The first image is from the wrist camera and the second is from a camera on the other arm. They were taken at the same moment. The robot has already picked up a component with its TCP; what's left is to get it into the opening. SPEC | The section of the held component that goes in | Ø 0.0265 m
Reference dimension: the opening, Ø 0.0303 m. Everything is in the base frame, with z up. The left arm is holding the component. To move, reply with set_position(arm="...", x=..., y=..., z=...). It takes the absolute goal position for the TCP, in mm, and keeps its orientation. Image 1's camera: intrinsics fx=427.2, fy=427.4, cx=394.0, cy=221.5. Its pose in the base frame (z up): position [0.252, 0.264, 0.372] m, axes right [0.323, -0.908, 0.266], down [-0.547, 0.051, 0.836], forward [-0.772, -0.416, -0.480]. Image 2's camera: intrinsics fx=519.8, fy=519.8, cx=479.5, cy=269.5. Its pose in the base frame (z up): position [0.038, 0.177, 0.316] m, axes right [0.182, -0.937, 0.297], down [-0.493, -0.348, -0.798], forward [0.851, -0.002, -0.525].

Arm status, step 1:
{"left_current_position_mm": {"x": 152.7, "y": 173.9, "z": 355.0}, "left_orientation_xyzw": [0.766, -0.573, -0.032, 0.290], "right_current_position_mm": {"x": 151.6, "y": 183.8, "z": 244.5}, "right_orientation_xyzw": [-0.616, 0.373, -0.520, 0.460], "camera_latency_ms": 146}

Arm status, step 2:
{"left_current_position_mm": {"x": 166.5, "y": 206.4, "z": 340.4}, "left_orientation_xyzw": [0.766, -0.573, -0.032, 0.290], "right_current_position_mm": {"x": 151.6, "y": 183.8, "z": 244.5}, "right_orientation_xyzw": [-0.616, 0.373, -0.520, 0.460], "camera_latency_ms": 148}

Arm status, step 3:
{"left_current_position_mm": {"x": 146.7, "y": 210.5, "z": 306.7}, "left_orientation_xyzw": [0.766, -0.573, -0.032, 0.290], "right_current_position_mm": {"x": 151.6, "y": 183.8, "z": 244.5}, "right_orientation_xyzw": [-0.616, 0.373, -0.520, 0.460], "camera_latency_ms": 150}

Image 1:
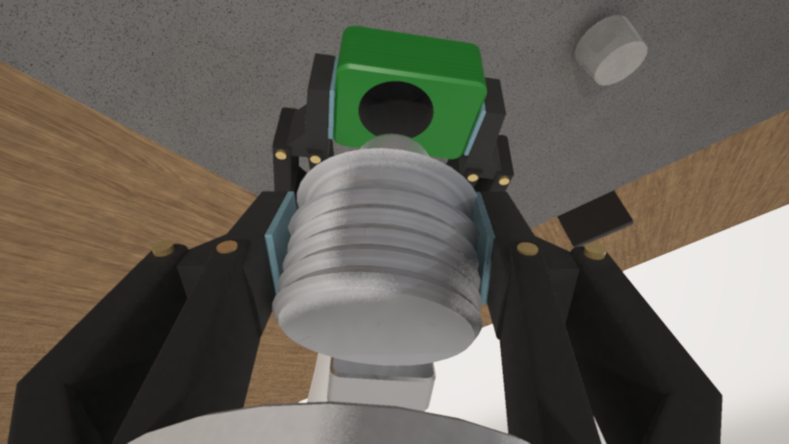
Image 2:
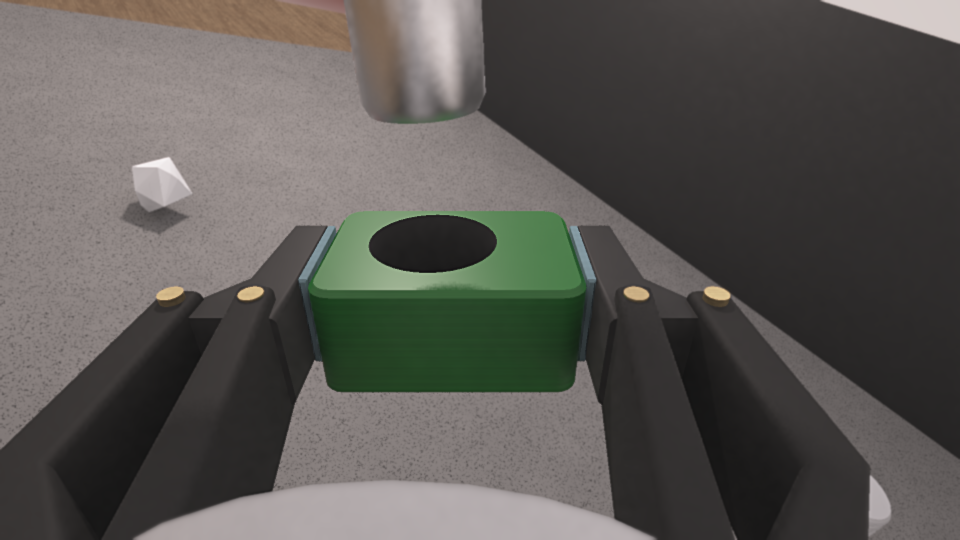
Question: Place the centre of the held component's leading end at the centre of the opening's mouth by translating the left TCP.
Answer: set_position(arm="left", x=142.8, y=200.0, z=279.0)

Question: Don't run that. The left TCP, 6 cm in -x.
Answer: set_position(arm="left", x=86.7, y=210.5, z=306.7)

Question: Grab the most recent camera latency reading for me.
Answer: 150 ms
